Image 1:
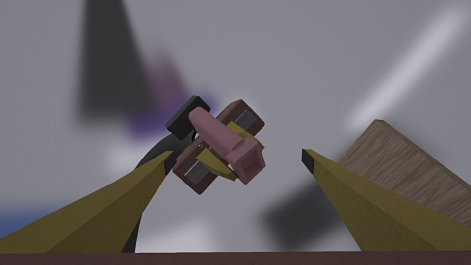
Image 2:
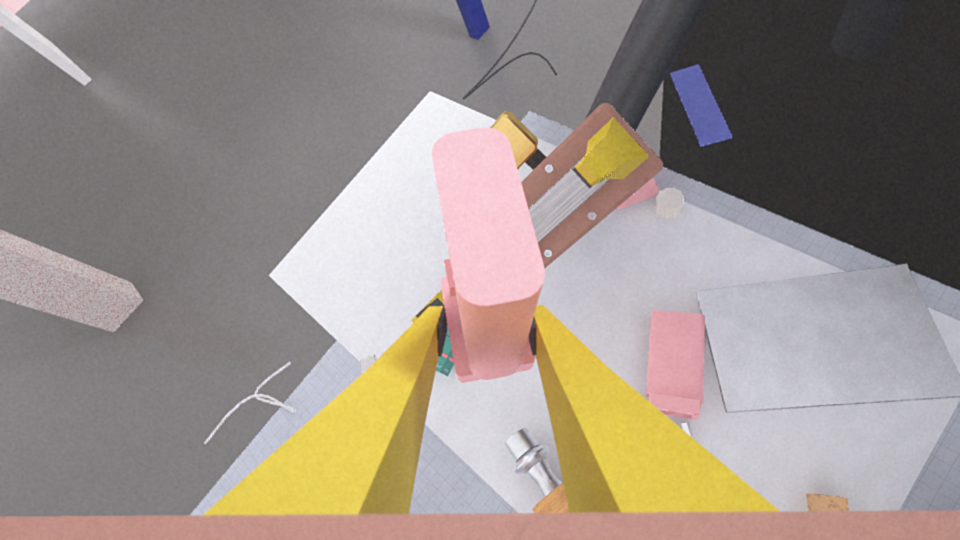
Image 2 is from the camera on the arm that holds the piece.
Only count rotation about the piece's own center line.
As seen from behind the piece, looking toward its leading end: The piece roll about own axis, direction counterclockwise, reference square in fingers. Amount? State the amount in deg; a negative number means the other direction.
10
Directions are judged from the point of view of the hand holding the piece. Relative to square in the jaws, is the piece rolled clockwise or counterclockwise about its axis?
Counterclockwise
